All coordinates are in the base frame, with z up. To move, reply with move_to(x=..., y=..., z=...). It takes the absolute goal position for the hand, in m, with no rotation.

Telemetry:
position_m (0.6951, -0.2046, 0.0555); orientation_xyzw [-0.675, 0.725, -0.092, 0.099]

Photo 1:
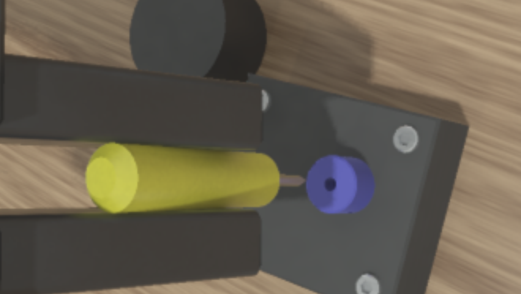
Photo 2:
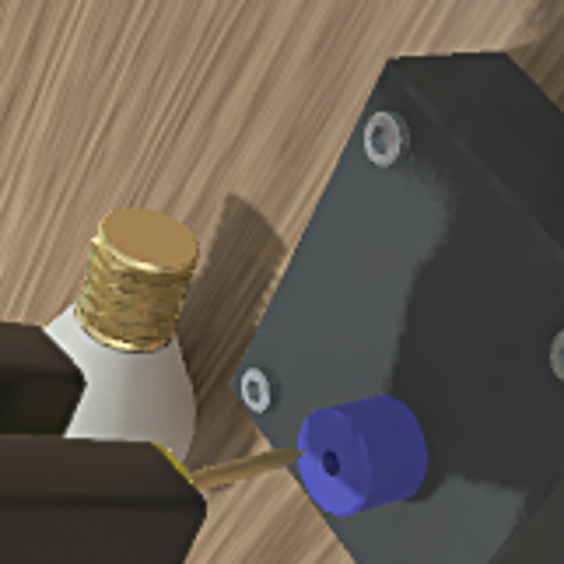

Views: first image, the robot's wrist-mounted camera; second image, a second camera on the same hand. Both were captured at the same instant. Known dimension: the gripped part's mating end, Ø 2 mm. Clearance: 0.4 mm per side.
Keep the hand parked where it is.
move_to(x=0.6951, y=-0.2046, z=0.0555)

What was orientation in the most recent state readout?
[-0.675, 0.725, -0.092, 0.099]

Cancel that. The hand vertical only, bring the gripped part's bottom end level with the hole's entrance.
move_to(x=0.6951, y=-0.2046, z=0.0508)
